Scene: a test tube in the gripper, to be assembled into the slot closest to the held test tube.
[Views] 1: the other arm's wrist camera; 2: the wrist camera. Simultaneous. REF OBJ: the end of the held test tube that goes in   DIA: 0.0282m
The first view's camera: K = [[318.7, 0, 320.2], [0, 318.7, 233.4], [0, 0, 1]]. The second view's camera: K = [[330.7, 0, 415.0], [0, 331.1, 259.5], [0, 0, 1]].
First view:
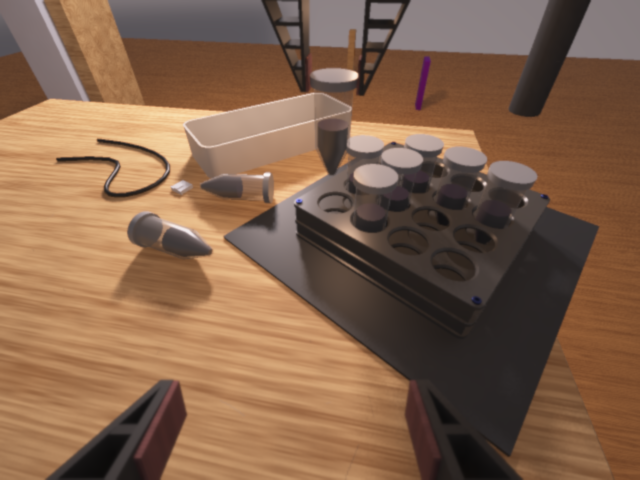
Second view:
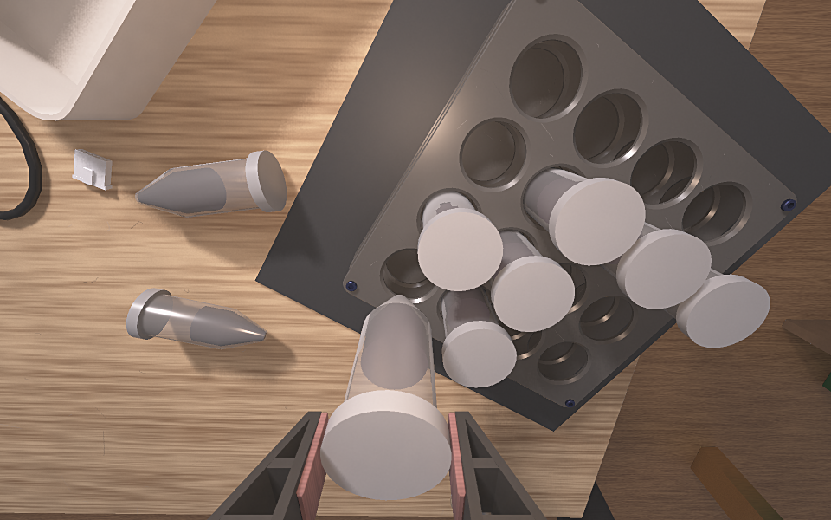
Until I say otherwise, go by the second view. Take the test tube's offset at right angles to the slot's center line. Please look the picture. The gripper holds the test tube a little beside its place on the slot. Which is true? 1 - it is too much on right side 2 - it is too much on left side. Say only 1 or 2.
2
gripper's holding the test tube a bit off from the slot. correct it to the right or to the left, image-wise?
to the right
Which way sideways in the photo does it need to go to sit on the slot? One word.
right
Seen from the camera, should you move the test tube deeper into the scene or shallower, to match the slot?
Deeper
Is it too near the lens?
Yes
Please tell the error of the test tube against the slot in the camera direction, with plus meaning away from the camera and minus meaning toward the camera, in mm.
-1.1 mm
